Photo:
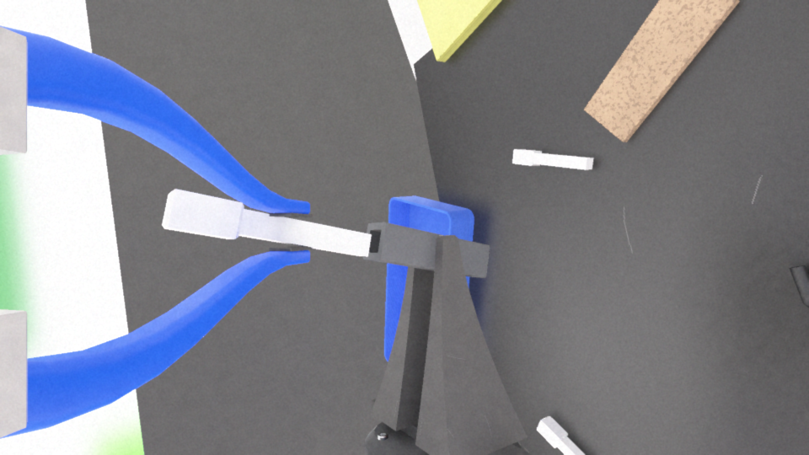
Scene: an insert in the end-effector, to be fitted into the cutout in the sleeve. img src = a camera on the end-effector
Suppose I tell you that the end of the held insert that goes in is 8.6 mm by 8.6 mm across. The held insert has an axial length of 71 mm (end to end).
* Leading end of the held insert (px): (364,245)
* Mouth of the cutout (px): (374,241)
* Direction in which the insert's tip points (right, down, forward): [0.84, 0.18, 0.52]
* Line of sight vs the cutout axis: 62°
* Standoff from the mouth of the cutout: 4.0 mm
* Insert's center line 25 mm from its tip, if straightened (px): (304,234)
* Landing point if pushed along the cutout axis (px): (373,247)

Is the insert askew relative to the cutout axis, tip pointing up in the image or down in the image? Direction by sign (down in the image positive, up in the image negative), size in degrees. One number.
0

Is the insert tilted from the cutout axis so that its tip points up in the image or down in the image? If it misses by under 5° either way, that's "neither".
neither

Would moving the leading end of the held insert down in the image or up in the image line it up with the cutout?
Up

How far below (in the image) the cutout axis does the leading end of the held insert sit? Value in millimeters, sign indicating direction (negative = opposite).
2.4
